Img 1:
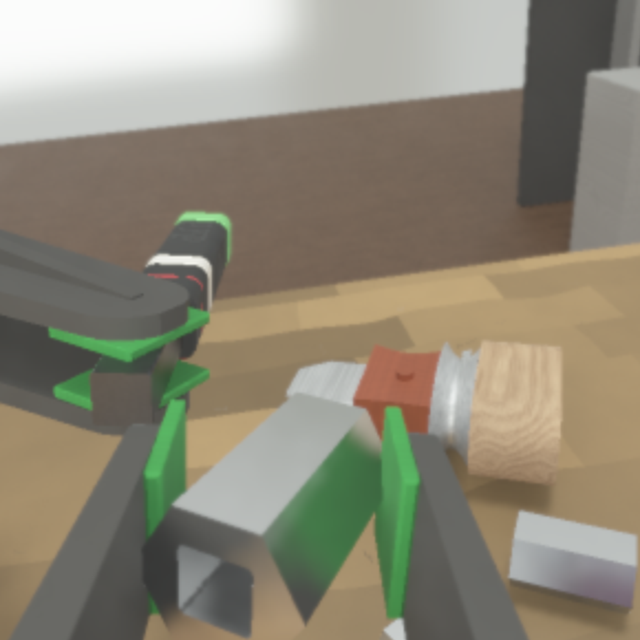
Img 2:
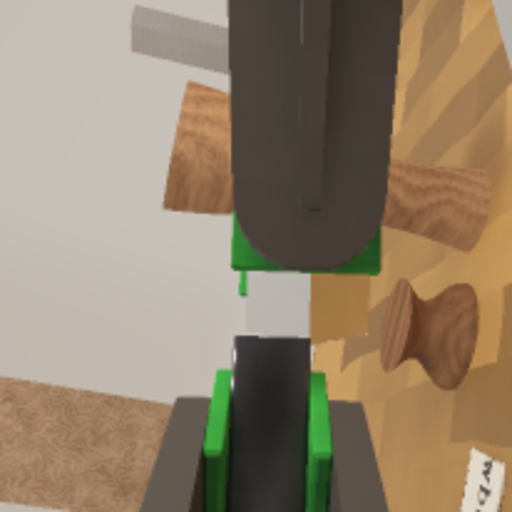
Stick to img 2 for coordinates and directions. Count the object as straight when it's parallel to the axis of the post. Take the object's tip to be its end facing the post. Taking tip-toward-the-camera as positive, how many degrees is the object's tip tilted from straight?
-25 degrees

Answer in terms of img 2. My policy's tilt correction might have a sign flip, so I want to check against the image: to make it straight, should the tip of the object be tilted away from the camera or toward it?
The tip should be tilted toward the camera.

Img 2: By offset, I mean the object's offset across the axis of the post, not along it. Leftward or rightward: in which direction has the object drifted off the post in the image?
Rightward

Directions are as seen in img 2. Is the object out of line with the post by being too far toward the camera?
No

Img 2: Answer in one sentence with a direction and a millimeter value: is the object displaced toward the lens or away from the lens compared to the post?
It is displaced 33.2 mm away from the lens.

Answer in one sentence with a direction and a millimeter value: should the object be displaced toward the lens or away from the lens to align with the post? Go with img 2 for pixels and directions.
It should be displaced 33.2 mm toward the lens.
